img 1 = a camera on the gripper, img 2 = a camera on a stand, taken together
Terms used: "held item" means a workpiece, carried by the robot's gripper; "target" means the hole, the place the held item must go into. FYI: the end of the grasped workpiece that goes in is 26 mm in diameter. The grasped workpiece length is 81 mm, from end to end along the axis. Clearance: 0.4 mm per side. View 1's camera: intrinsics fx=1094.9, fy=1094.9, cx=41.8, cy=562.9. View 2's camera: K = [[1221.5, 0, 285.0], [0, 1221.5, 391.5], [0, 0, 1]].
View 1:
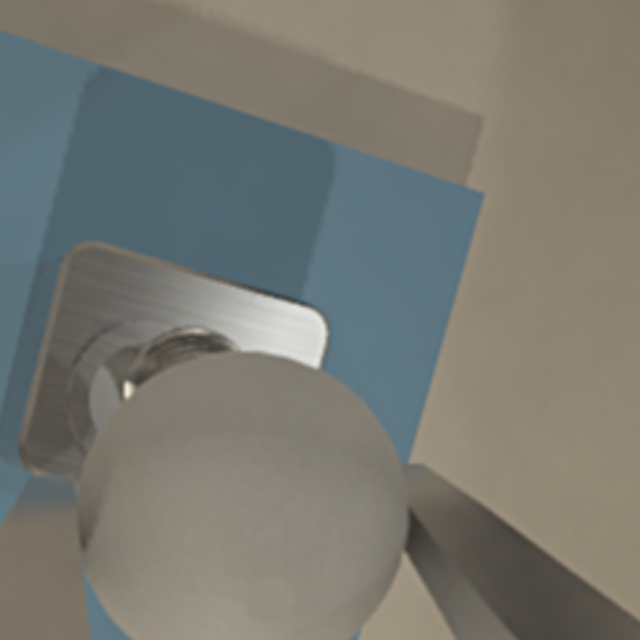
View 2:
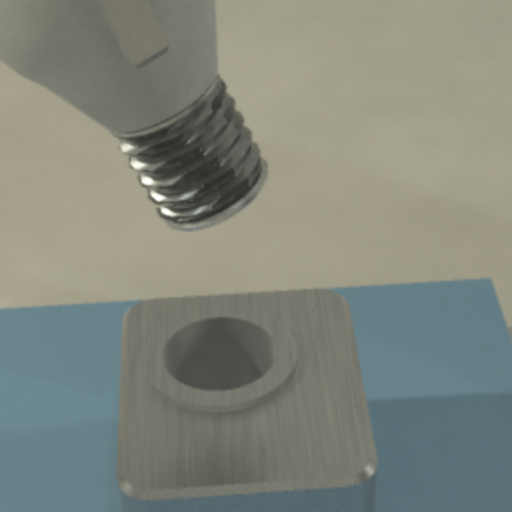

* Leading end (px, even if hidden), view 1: (188, 387)
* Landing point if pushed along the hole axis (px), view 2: (226, 343)
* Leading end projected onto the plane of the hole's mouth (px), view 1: (133, 389)
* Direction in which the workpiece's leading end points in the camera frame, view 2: [0.41, 0.70, 0.59]
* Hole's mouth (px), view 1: (144, 400)

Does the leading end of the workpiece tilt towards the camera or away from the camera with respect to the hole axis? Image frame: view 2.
Towards

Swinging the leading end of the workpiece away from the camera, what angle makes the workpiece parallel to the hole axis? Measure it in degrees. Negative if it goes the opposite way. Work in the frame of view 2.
4
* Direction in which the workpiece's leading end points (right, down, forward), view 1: [-0.02, -0.49, 0.87]
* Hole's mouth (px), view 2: (219, 352)
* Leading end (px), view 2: (216, 195)
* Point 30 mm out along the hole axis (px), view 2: (211, 248)
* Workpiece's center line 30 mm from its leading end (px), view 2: (150, 77)
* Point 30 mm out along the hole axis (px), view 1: (183, 400)

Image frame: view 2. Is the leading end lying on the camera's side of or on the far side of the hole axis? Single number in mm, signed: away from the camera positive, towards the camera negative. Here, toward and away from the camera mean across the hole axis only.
3.3

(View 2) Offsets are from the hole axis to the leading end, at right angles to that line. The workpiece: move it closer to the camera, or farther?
Closer

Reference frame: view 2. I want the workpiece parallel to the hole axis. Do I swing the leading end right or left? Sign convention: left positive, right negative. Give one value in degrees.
23

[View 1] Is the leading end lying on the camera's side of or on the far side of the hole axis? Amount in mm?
Camera's side, 2.7 mm

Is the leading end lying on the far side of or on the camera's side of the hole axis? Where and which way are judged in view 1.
Camera's side

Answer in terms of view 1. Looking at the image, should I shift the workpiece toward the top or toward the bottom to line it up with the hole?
Shift it toward the bottom of the image.

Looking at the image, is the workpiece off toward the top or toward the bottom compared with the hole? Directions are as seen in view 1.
It's off toward the top of the image.
